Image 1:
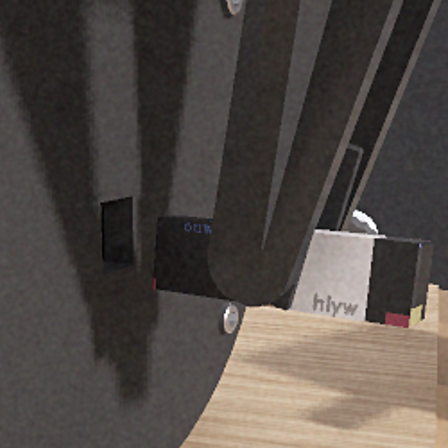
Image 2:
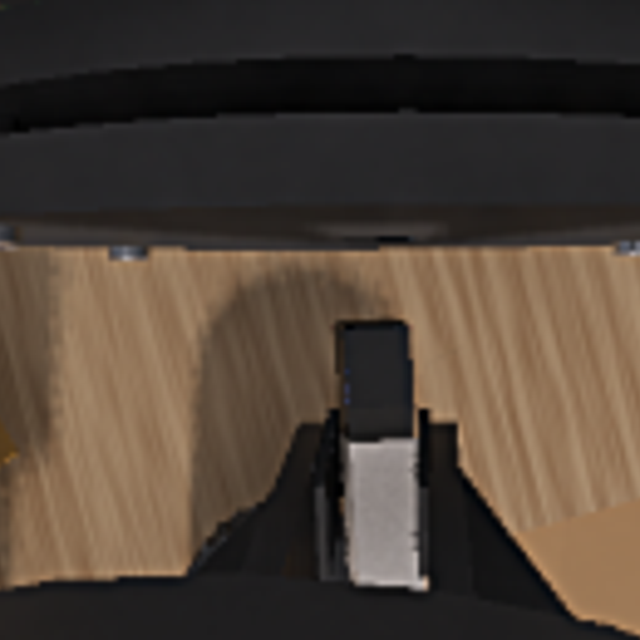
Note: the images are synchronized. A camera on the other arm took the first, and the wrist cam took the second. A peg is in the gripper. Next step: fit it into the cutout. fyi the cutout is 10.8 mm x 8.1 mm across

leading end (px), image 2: [370, 321]
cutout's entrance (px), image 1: [117, 235]
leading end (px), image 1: [166, 251]
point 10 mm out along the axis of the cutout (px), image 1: [174, 240]
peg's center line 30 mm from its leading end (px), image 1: [373, 277]
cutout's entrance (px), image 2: [378, 239]
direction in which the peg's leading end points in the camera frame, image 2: [-0.05, -1.00, 0.02]
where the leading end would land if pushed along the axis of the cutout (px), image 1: [114, 245]
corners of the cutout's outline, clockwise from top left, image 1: [100, 202], [132, 196], [133, 265], [103, 275]
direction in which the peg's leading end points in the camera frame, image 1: [-0.87, -0.14, 0.48]
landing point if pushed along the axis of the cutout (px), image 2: [369, 239]
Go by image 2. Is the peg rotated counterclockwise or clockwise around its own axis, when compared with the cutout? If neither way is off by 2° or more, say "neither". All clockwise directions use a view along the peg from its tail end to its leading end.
clockwise
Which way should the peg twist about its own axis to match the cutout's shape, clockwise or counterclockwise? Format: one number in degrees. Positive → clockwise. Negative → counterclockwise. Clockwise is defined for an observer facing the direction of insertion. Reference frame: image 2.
-7.4
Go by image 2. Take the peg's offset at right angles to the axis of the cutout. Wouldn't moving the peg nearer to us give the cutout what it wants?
Yes
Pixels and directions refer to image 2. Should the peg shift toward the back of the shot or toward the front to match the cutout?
Toward the front
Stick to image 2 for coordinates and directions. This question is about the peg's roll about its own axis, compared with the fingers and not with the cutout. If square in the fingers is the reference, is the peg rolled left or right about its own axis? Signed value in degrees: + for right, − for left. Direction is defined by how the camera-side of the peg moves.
11.2
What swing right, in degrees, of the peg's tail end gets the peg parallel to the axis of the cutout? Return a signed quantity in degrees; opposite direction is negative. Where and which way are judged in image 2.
-2.4
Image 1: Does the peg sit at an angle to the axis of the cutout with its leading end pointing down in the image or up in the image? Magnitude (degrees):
up, 0.7°
